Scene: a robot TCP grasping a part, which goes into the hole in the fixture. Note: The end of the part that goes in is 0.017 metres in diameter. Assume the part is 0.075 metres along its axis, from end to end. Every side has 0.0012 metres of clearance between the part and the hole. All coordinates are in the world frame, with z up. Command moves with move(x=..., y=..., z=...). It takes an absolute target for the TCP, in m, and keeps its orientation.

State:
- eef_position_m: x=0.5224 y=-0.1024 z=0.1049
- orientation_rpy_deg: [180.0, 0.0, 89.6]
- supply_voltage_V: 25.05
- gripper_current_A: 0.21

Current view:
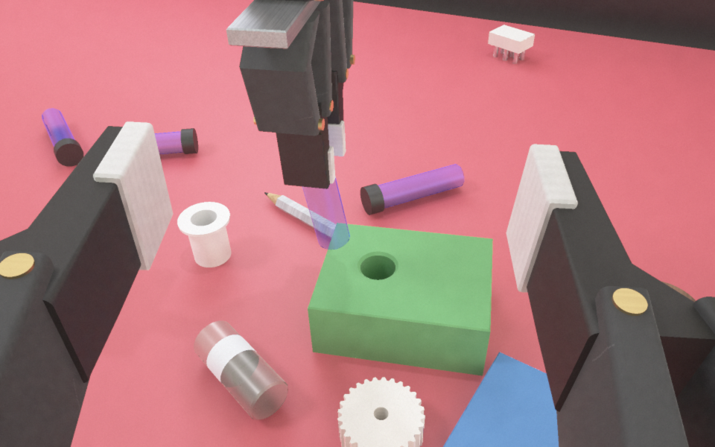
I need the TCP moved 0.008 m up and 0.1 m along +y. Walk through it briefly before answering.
Now at x=0.5224 y=-0.1024 z=0.1049
Move by x=0.0000 y=0.1000 z=0.0080
x: 0.5224 + 0.0000 = 0.5224
y: -0.1024 + 0.1000 = -0.0024
z: 0.1049 + 0.0080 = 0.1129
Answer: move(x=0.5224, y=-0.0024, z=0.1129)
